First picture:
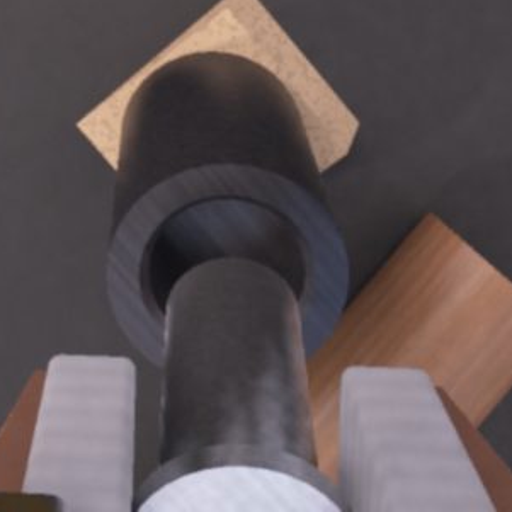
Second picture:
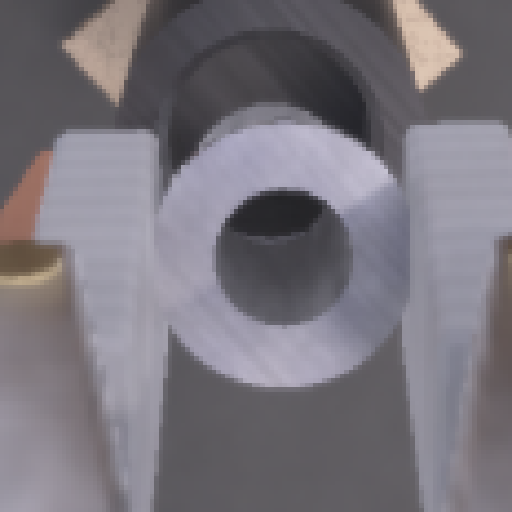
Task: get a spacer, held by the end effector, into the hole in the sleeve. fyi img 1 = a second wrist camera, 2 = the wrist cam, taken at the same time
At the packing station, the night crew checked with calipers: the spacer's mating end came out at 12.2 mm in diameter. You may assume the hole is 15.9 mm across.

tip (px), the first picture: (232, 314)
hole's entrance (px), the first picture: (227, 277)
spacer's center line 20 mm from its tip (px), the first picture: (238, 491)
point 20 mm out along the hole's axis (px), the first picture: (241, 406)
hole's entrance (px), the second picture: (269, 142)
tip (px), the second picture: (270, 186)
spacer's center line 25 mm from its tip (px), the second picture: (283, 254)
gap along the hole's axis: 8.3 mm
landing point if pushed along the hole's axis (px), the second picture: (270, 156)
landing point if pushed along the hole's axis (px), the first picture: (226, 267)

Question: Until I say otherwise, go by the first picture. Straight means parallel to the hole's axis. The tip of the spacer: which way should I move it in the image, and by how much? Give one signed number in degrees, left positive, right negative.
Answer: 3°

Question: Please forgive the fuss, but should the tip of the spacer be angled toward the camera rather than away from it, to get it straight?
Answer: No

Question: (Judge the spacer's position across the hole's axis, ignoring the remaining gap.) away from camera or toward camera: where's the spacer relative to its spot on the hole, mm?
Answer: toward camera, 1.1 mm

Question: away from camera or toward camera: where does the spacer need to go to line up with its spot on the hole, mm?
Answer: away from camera, 1.1 mm

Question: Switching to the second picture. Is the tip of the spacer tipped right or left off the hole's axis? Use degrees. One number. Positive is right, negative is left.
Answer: -2

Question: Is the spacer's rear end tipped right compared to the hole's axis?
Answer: yes
